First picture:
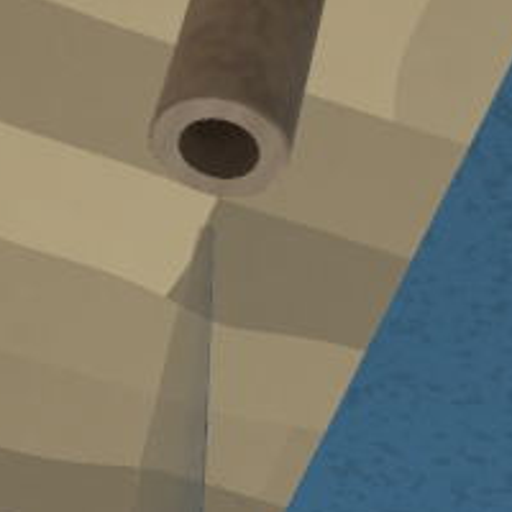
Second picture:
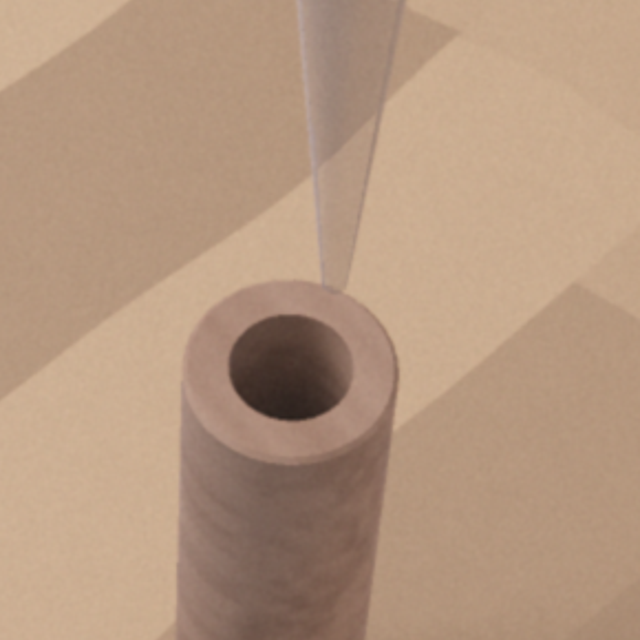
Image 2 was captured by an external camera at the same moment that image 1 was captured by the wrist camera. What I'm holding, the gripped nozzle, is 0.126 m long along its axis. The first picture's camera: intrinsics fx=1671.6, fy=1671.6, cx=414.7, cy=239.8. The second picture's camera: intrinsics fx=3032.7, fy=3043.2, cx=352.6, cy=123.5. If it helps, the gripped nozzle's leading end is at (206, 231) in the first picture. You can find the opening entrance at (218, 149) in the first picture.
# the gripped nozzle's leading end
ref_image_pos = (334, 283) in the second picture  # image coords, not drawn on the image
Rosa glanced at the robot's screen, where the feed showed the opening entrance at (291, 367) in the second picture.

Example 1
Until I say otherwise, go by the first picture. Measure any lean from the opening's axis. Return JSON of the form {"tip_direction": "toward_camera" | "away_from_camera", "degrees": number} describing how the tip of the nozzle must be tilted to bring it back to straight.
{"tip_direction": "toward_camera", "degrees": 2}
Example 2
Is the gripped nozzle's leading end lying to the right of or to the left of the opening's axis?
right
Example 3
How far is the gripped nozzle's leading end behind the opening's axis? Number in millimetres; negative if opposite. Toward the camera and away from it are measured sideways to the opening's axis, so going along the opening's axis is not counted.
-3.8
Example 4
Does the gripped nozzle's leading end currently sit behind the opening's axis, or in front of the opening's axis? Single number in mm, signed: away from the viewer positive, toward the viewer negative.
-3.8
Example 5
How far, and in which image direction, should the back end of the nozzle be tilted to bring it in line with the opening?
5° to the left
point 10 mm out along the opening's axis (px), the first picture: (201, 214)
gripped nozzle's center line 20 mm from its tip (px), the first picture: (184, 384)
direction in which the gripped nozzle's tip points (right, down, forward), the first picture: [0.01, -0.71, 0.70]
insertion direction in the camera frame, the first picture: [0.10, -0.72, 0.69]
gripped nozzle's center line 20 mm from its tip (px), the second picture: (344, 123)
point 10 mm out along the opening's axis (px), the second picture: (297, 288)
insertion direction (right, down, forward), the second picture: [-0.06, 0.60, 0.80]
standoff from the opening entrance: 15.6 mm
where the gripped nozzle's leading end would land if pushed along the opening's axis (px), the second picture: (322, 406)
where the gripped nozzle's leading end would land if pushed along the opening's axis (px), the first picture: (233, 127)
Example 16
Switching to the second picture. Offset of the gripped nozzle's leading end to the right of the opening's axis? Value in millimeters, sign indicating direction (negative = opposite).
2.5
